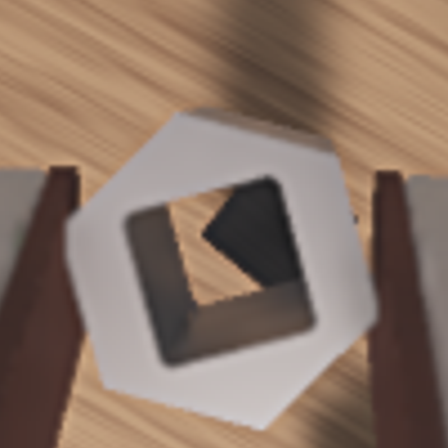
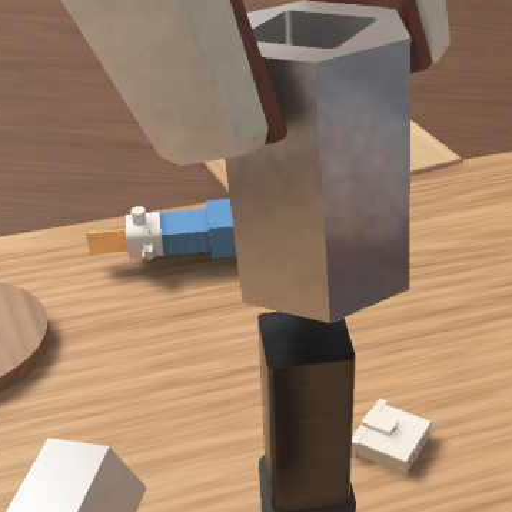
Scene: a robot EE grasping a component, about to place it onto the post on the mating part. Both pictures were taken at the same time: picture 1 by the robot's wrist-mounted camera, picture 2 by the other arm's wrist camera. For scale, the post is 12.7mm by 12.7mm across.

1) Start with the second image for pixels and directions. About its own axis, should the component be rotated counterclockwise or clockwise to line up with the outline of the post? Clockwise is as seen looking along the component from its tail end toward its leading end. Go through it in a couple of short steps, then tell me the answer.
Across its leading end, its midline runs from (247, 257) to (404, 290)
Matched to the post, that would run from (236, 284) to (407, 262)
So it's rolled about 36° clockwise
So: counterclockwise
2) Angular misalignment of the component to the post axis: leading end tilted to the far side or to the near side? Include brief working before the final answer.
If it were straight, the component would be seen about 55° from end-on
It's seen about 59° from end-on
Its tail end leans 59 - 55 = 4° to the far side, so its leading end points to the near side
So: near side
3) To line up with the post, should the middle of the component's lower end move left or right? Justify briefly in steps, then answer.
Leading end at (323, 273), post at (305, 335)
Gap along the axis ≈ 8.9 mm
Pushed straight on, it lands at (322, 322)
Its miss has a component of 17.1 px right
Scale that way ≈ 6.81 px/mm
Offset = 17.1 / 6.81 = 2.5 mm
So: left
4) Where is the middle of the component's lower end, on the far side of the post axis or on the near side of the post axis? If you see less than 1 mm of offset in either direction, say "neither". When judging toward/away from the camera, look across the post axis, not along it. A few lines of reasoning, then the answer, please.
Leading end at (323, 273), post at (305, 335)
Gap along the axis ≈ 8.9 mm
Pushed straight on, it lands at (322, 322)
Its miss has a component of 13.8 px to the far side
Scale that way ≈ 4.29 px/mm
Offset = 13.8 / 4.29 = 3.2 mm
So: far side
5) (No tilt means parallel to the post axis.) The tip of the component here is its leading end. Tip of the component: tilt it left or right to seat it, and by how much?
Left by 3°
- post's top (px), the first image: (279, 227)
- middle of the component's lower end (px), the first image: (240, 229)
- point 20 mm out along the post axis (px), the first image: (280, 227)
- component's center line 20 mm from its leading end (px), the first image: (229, 252)
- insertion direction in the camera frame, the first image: [-0.02, 0.01, 1.00]
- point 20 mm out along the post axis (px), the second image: (304, 218)
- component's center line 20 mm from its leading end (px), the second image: (315, 140)
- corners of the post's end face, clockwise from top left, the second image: (257, 313), (340, 305), (356, 359), (267, 369)
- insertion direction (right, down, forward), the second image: [-0.02, 0.78, 0.63]
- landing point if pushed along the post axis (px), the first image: (242, 229)
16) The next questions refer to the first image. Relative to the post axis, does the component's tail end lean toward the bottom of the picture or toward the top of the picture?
down
